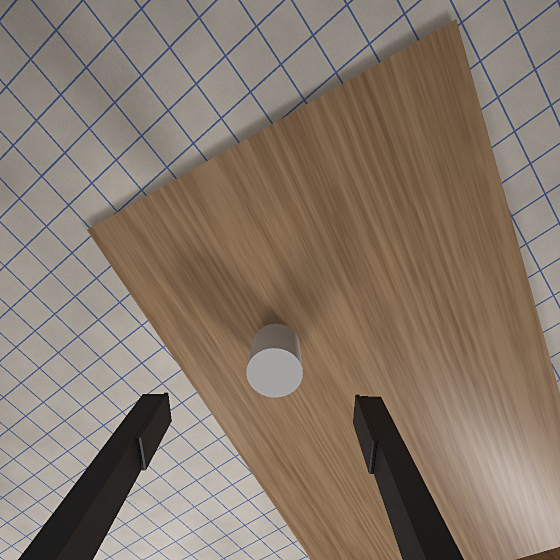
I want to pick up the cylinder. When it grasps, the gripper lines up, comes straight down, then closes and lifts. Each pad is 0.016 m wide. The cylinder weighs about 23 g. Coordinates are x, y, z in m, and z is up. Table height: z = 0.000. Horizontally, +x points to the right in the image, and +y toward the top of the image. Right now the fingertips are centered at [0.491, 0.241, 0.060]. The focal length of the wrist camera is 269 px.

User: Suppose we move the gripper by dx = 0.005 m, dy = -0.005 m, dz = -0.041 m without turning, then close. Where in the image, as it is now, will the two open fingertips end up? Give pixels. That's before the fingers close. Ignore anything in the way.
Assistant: [206, 365] and [345, 367]

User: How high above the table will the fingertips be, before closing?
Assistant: 0.018 m

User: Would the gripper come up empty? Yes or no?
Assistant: No
